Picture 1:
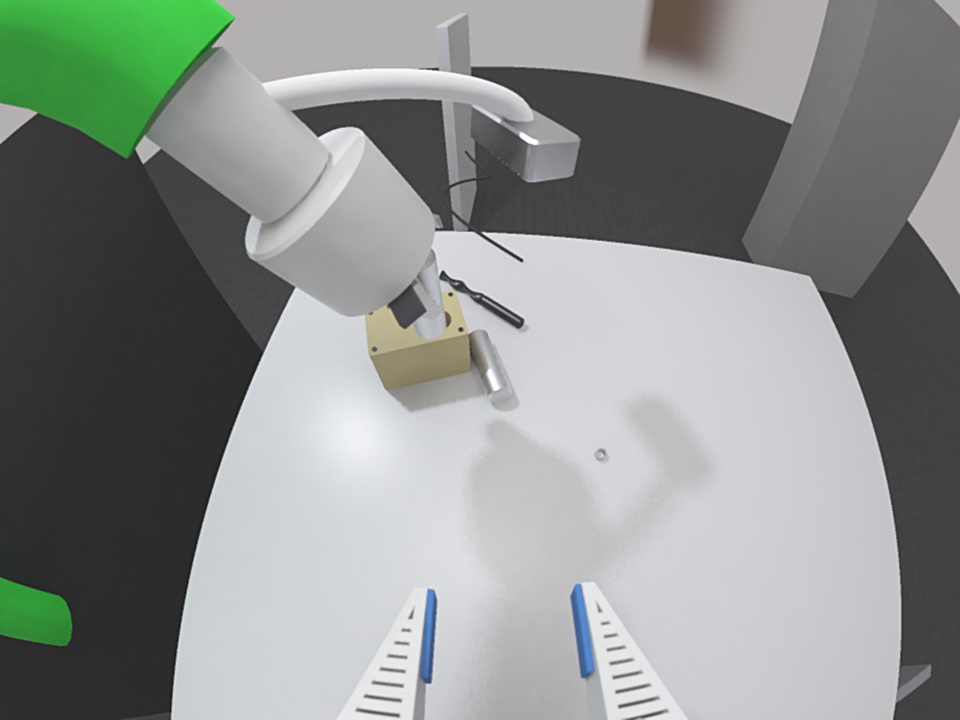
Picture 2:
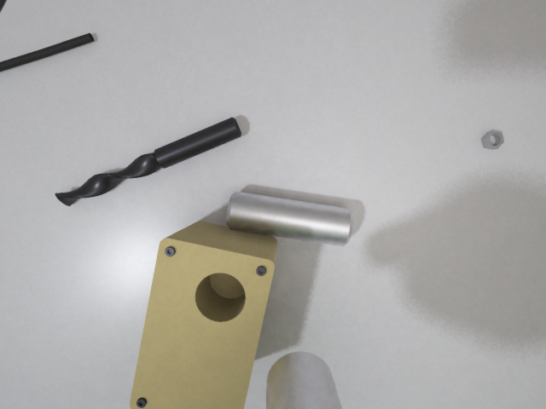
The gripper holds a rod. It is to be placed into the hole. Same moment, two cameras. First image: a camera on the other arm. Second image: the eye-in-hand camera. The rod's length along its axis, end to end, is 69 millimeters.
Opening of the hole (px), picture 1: (438, 320)
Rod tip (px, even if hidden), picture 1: (430, 327)
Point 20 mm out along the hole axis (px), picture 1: (435, 304)
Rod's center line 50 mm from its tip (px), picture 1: (420, 279)
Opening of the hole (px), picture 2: (220, 297)
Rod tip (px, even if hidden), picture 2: (299, 379)
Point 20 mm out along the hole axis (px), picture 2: (210, 316)
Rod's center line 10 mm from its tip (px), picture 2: (301, 399)
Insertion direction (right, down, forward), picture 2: [0.01, -0.09, 1.00]
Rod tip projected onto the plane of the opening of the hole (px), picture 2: (295, 331)
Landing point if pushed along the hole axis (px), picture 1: (436, 356)

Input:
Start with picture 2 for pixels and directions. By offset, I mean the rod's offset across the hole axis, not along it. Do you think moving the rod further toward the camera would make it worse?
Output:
No

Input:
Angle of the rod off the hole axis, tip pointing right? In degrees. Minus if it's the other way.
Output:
-2

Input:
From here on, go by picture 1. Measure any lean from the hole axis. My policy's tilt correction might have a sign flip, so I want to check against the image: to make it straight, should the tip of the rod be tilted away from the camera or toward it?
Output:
The tip should be tilted toward the camera.

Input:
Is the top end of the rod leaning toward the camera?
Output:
Yes
